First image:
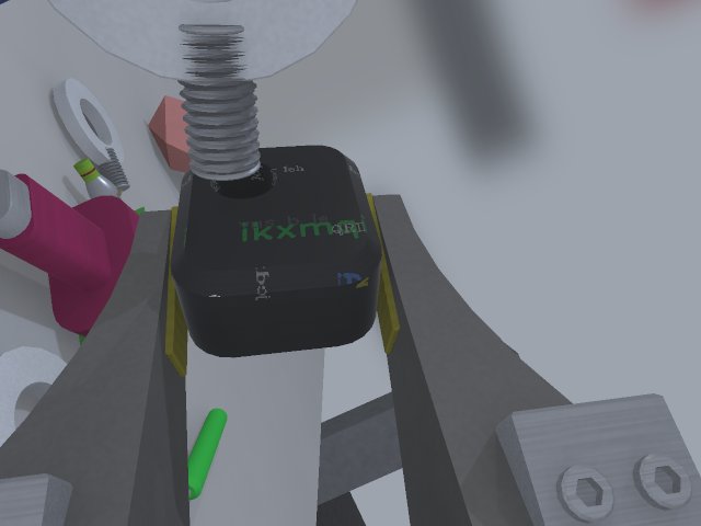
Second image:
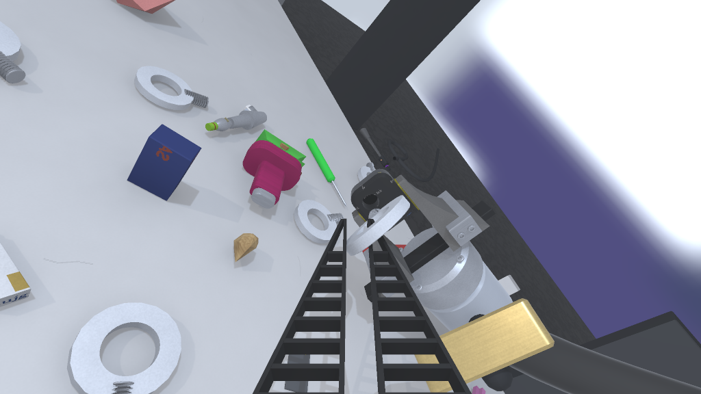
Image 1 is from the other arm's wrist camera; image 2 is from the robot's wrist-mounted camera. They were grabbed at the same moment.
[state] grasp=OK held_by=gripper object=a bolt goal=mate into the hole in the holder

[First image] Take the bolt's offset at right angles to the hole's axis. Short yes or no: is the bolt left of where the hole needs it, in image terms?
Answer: Yes
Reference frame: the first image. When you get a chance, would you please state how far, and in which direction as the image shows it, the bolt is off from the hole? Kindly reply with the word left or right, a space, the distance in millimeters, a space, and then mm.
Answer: left 2.4 mm
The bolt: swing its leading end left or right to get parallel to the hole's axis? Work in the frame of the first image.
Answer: Right
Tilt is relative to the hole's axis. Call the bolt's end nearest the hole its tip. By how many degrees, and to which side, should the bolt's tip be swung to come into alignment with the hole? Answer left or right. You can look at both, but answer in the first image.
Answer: 3 degrees, right
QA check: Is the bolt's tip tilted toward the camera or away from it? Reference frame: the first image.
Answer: The tip is tilted 11° toward the camera.
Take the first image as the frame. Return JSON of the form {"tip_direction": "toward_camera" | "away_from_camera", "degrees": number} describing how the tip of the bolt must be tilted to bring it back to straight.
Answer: {"tip_direction": "away_from_camera", "degrees": 11}
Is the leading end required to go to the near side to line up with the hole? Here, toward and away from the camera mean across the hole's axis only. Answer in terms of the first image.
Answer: No
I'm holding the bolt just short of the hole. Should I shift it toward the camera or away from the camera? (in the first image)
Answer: I should shift it away from the camera.
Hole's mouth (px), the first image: [243, 179]
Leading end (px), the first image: [226, 167]
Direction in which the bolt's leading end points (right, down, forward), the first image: [-0.04, 0.84, 0.54]
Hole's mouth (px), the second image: [370, 202]
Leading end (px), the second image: [376, 216]
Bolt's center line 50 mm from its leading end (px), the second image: [375, 231]
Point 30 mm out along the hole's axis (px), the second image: [374, 217]
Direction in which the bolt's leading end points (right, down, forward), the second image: [0.09, -0.09, 0.99]
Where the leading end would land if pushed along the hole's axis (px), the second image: [376, 212]
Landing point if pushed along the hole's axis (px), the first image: [232, 207]
